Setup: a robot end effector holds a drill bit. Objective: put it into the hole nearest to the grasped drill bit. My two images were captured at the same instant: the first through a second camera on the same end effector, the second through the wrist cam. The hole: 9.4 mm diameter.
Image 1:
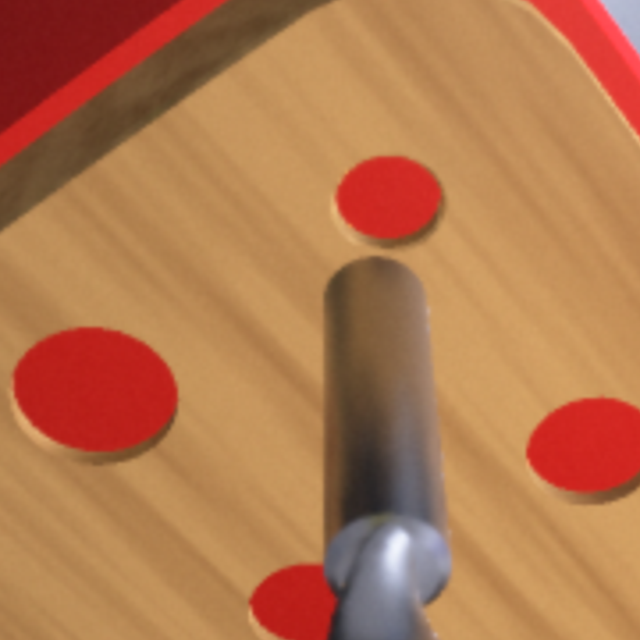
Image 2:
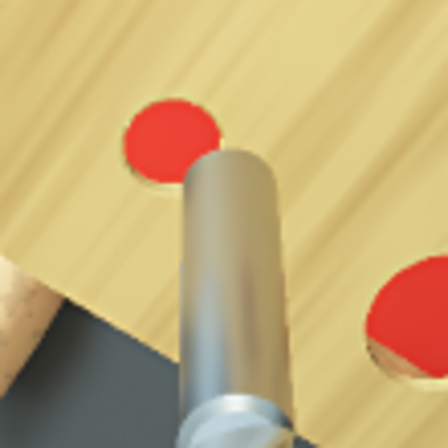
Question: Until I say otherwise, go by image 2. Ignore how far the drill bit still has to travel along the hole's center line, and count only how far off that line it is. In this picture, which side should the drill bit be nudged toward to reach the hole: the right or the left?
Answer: It should be nudged toward the left.
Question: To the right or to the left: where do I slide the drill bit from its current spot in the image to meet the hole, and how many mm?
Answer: To the left, 4.6 mm
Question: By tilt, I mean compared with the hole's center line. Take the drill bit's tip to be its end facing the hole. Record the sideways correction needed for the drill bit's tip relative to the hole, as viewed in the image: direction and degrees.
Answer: Left, 4°
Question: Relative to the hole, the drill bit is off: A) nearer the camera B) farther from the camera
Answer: B
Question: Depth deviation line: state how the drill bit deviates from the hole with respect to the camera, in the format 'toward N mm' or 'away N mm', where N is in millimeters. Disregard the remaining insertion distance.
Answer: away 0.8 mm
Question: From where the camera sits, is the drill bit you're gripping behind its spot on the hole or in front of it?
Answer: Behind
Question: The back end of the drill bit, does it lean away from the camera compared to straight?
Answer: Yes
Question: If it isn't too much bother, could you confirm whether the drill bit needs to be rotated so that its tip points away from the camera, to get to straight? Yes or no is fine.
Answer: Yes
